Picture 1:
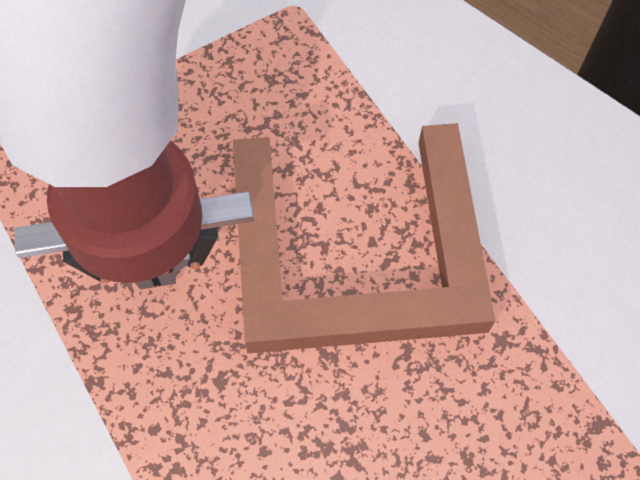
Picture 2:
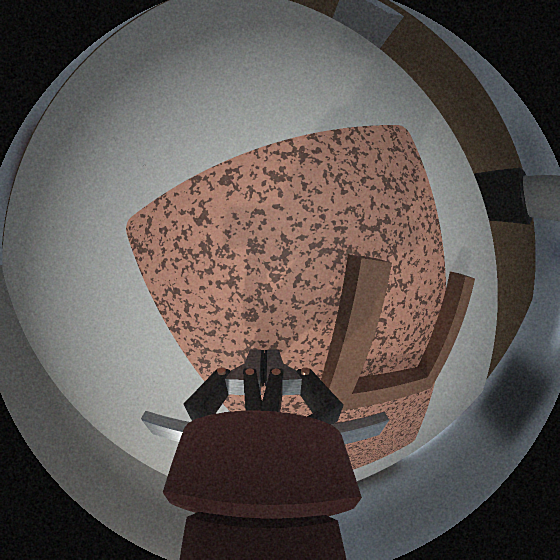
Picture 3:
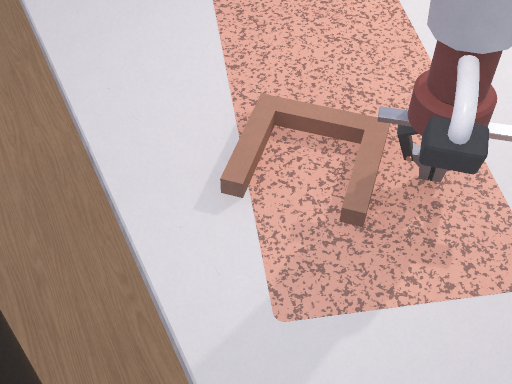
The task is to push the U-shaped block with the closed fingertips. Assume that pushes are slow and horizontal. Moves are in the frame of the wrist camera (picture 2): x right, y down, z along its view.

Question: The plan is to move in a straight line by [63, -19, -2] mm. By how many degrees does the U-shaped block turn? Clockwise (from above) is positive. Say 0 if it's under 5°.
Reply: 12
